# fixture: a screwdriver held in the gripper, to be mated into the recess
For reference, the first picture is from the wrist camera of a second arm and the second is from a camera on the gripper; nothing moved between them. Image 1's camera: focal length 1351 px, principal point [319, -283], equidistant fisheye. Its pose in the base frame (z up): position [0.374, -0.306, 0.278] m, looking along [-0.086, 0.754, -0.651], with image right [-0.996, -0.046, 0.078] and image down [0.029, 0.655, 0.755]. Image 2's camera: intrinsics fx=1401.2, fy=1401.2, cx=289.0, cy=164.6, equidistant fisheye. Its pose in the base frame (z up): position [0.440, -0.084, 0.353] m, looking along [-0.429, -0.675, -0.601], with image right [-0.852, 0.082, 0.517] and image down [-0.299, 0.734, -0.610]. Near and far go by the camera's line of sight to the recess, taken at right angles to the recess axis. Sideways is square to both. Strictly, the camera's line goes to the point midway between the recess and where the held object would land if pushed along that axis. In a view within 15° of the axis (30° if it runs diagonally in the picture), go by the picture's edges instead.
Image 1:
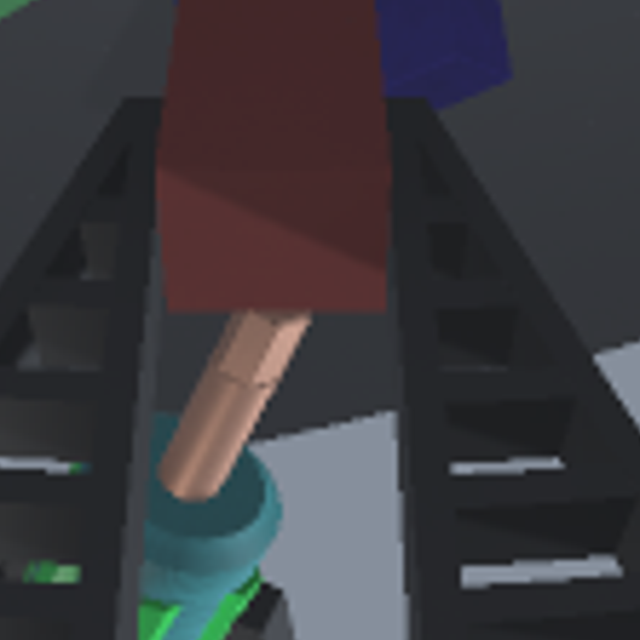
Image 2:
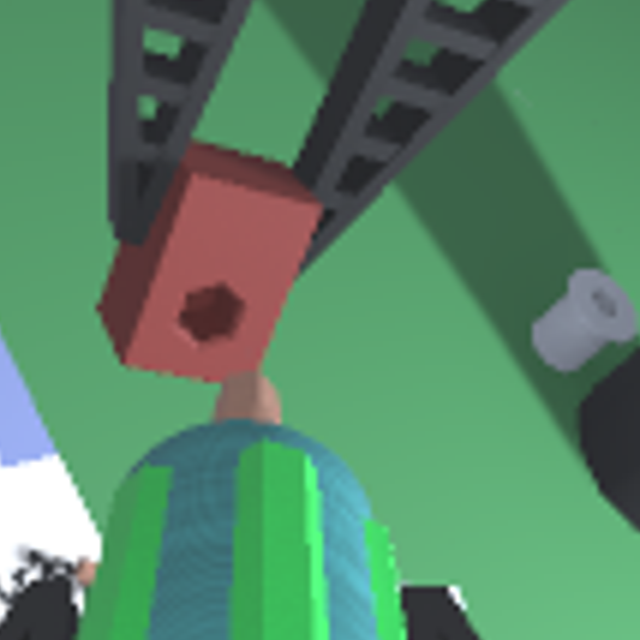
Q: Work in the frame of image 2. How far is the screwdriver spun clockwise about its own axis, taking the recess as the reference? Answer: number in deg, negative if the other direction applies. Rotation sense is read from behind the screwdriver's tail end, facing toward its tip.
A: 4
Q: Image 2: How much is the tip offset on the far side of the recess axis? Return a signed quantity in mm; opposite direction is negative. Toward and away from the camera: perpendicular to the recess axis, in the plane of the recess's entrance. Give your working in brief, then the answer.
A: Image 2: tip at [247, 396], recess at [209, 316]
Image 1: tip at [278, 300], recess at [275, 182]
Let g be the gap along the axis, d the offset away from image 2's camera, and s the offset to the right in image 2
s ≈ -1.1 mm
In image 2 it looks 10.1 mm out along the axis: 0.52 g + 0.85 d + 0.01 s = 10.1
In image 1 it looks 12.3 mm out along the axis: 0.76 g - 0.43 d + 0.49 s = 12.3
Solving: g = 17.5 mm, d = 1.2 mm
Answer: 1.2
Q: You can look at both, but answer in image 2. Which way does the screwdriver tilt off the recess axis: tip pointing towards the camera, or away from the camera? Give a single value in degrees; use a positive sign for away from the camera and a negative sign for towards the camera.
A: 16
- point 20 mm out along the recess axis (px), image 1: [278, 327]
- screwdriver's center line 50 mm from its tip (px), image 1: [146, 557]
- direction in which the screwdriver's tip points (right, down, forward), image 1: [0.34, -0.89, -0.30]
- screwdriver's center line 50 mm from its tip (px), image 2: [237, 630]
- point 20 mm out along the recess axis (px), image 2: [257, 395]
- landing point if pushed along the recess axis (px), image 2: [205, 327]
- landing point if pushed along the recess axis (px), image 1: [275, 172]
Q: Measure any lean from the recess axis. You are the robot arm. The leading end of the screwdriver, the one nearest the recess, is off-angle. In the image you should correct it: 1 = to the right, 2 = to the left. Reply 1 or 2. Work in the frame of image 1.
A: 2
